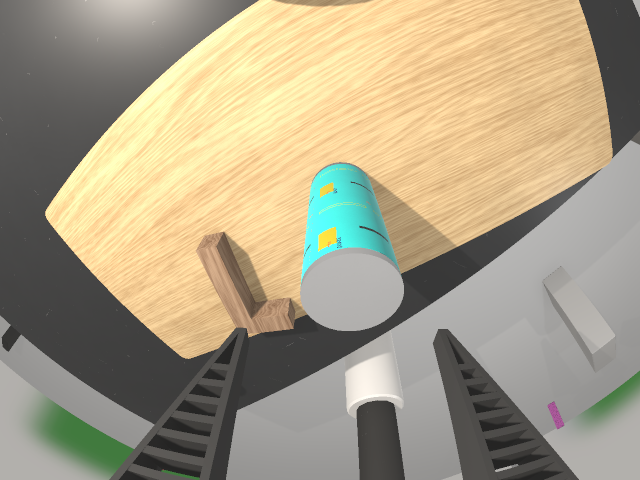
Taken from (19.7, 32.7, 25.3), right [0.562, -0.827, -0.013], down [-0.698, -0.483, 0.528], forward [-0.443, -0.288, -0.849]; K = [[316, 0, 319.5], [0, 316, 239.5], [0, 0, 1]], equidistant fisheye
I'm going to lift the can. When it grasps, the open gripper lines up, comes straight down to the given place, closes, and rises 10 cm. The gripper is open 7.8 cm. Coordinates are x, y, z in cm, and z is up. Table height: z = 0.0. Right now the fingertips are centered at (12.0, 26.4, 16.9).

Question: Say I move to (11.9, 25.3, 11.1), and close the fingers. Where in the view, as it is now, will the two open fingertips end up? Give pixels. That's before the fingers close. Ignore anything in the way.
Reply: (284, 264) and (420, 266)

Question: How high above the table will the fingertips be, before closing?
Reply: 11.1 cm

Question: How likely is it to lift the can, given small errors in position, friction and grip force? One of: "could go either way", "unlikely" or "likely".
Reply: likely

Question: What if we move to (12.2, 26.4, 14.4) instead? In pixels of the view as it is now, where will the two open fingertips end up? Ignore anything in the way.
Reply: (259, 292) and (424, 294)

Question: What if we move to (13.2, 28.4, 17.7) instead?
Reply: (209, 311) and (429, 315)

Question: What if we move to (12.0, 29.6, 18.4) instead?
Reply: (162, 327) and (384, 338)

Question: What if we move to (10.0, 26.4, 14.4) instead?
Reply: (241, 317) and (395, 320)
